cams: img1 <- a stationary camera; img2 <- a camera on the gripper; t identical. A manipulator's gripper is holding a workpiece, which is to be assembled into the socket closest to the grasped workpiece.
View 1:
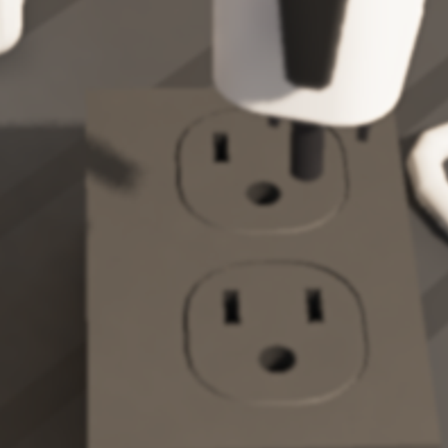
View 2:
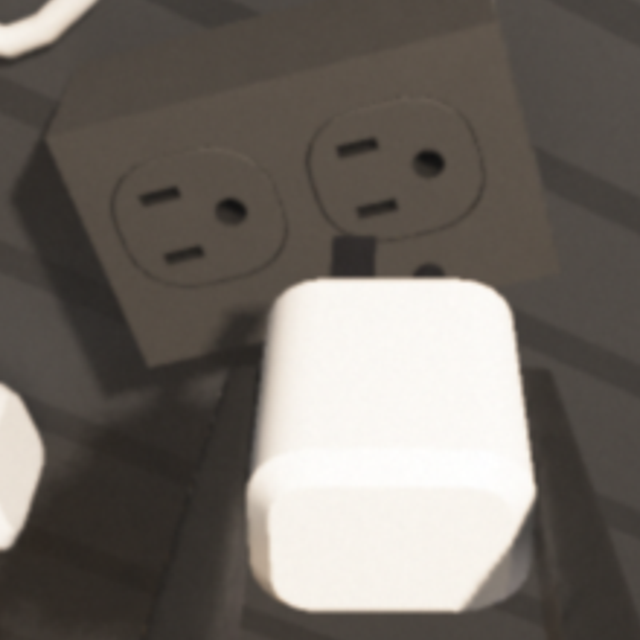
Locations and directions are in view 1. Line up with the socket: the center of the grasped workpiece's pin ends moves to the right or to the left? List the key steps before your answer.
Tip at (314, 145), socket at (275, 330)
Gap along the axis ≈ 37.7 mm
Pushed straight in, it lands at (302, 329)
Its miss has a component of 27.7 px to the right
Scale that way ≈ 6.6 px/mm
Offset = 27.7 / 6.6 = 4.2 mm
So: Left

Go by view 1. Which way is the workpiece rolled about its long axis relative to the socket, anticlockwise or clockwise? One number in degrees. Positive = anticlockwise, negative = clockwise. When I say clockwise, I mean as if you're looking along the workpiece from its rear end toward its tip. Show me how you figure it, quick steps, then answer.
Across its tip, its midline runs from (265, 137) to (363, 153)
Matched to the socket, that would run from (263, 146) to (364, 144)
So it's rolled about 16° clockwise
So: -16

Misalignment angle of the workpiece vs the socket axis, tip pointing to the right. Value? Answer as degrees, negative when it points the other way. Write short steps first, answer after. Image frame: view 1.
Tip at (314, 145)
10 mm back along its center line: (316, 91)
If it were straight, that would be at (317, 91)
The difference has a component of 1.0 px to the left
At about 7.26 px/mm, that's 1.0 / 7.26 = 0.1 mm
Its rear end leans asin(0.1 / 10) = 1° that way, so its tip points to the right
So: 1
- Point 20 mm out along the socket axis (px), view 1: (279, 236)
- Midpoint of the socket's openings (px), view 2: (395, 172)
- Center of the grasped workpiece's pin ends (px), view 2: (389, 274)
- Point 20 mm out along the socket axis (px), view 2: (396, 233)
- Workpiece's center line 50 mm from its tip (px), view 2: (390, 521)
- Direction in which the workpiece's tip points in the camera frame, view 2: [0.00, -0.49, 0.87]
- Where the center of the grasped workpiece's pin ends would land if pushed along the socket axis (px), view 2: (388, 151)
